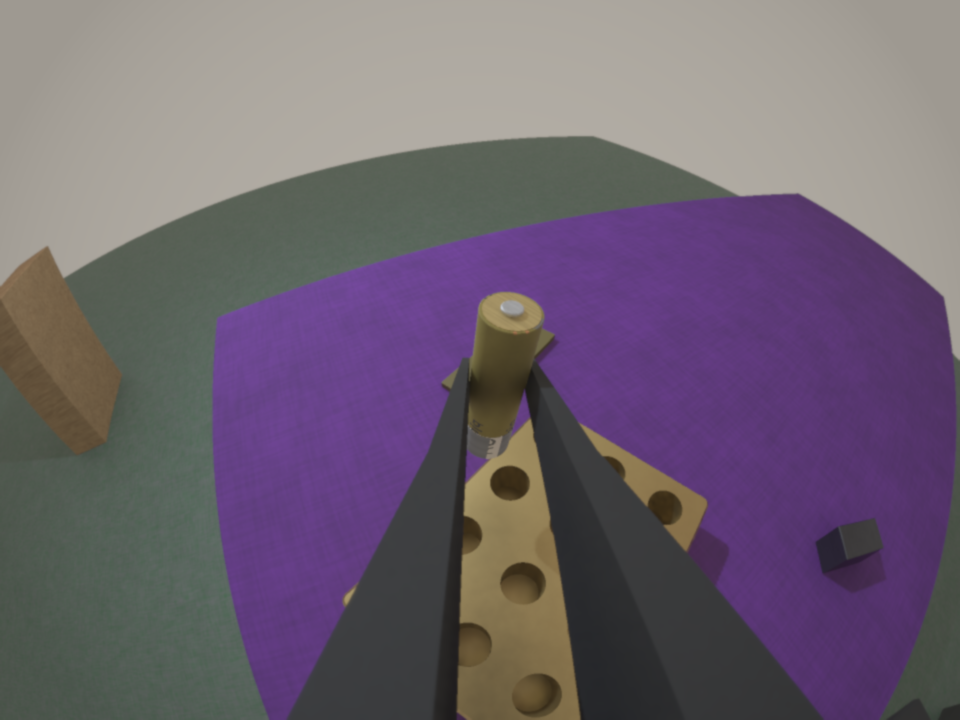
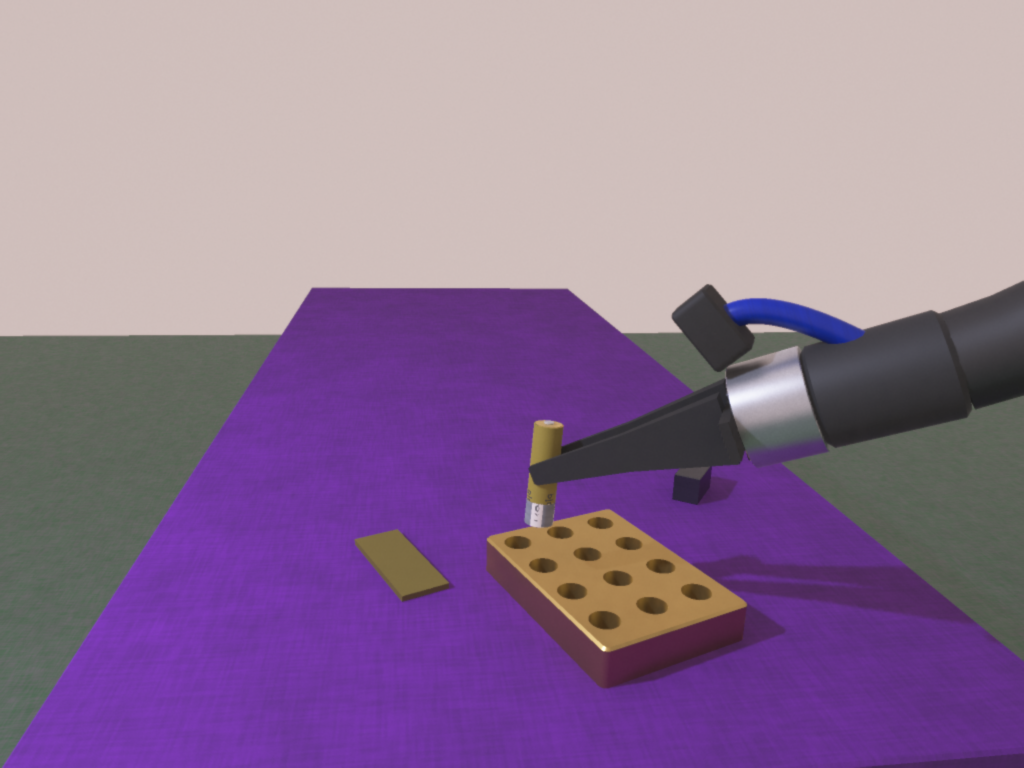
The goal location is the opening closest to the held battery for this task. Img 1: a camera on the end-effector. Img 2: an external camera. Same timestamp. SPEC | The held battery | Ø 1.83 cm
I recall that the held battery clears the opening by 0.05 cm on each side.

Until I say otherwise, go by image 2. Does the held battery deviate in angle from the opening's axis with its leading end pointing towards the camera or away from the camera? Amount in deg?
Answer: 5 degrees towards

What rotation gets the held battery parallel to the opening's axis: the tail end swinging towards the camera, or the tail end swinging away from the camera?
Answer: towards

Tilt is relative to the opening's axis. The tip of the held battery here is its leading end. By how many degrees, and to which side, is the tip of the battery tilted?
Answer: 3° to the left

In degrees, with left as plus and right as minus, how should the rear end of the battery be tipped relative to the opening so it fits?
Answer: +3°

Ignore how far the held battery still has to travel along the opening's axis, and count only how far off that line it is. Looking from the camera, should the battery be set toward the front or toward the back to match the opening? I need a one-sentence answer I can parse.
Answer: It should be set toward the back.

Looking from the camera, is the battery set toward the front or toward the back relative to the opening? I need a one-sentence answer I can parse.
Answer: It is set toward the front.
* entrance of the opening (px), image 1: (510, 482)
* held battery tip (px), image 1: (485, 439)
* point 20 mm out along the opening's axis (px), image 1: (512, 461)
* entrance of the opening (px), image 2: (543, 565)
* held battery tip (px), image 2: (538, 522)
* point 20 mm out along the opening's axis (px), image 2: (544, 538)
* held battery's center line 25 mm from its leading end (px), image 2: (542, 485)
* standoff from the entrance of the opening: 36.5 mm
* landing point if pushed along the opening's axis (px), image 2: (536, 573)
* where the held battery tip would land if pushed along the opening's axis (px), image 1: (484, 481)
